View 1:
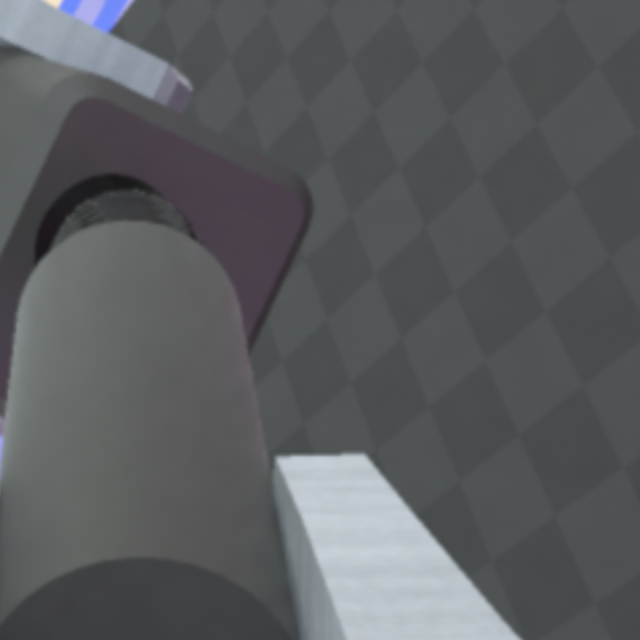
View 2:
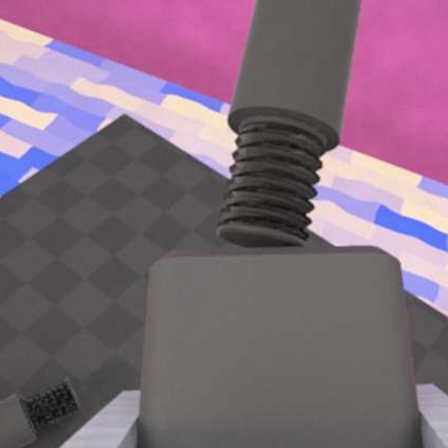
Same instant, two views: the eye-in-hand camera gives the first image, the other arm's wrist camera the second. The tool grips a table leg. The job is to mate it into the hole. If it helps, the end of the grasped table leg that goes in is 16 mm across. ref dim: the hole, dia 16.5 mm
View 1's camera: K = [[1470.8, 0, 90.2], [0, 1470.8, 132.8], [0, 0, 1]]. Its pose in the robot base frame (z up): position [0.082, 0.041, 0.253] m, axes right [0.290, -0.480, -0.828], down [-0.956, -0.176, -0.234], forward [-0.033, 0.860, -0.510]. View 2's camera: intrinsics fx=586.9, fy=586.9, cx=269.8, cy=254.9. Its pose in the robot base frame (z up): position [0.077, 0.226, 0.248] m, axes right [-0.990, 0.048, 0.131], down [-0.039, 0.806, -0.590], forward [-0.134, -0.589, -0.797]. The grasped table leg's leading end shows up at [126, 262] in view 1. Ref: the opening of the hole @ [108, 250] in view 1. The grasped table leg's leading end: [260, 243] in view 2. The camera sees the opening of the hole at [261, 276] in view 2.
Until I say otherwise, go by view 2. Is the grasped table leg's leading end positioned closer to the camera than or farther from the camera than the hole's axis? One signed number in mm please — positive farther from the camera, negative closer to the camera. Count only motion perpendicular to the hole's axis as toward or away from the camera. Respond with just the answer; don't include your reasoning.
0
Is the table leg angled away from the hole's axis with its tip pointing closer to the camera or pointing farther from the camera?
Farther
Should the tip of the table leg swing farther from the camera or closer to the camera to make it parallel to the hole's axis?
Closer
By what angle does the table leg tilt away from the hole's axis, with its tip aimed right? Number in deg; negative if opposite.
-12
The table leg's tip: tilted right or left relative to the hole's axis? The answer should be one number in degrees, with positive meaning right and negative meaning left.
-12
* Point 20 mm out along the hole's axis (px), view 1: [177, 294]
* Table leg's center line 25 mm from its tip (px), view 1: [129, 348]
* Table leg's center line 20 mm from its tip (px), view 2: [283, 132]
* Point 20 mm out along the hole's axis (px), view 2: [259, 173]
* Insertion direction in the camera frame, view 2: [0.02, 0.91, -0.42]
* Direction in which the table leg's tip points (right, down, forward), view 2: [-0.19, 0.97, -0.17]
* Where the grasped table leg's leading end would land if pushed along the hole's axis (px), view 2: [261, 276]
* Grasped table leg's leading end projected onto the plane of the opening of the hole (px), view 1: [108, 250]
